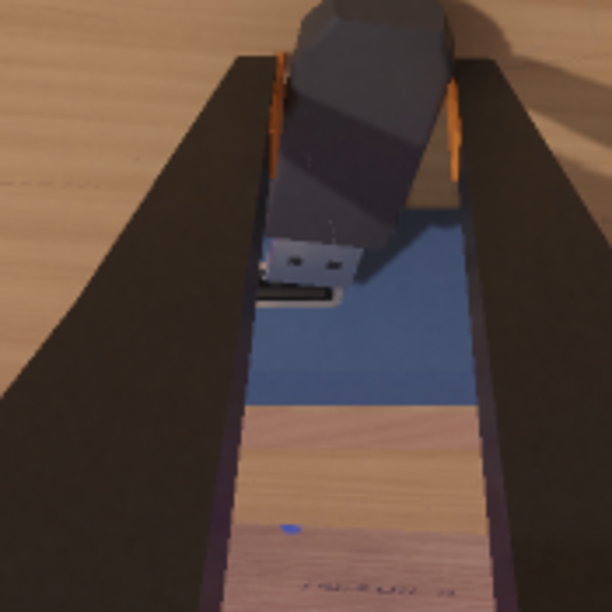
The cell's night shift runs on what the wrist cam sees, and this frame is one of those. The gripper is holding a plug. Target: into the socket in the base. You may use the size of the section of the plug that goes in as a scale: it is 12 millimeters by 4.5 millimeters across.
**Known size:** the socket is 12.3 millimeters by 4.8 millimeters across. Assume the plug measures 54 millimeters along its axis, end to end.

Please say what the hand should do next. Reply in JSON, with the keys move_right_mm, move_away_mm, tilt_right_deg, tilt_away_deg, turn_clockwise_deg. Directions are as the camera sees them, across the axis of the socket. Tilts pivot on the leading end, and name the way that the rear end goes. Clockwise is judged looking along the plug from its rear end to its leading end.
{"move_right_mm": -2.4, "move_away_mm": 0.1, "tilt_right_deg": -12, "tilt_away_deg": -7, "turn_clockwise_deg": -1}

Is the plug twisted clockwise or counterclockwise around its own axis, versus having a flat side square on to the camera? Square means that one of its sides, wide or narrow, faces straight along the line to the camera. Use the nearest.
Counterclockwise
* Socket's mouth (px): [291, 284]
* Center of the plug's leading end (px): [307, 272]
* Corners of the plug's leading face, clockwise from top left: [265, 254], [350, 263], [350, 290], [264, 281]
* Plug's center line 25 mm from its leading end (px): [341, 164]
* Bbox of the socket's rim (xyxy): [247, 269, 334, 300]
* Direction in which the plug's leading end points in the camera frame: [-0.19, 0.66, 0.73]
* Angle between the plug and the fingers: 69.1°
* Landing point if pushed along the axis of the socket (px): [308, 283]
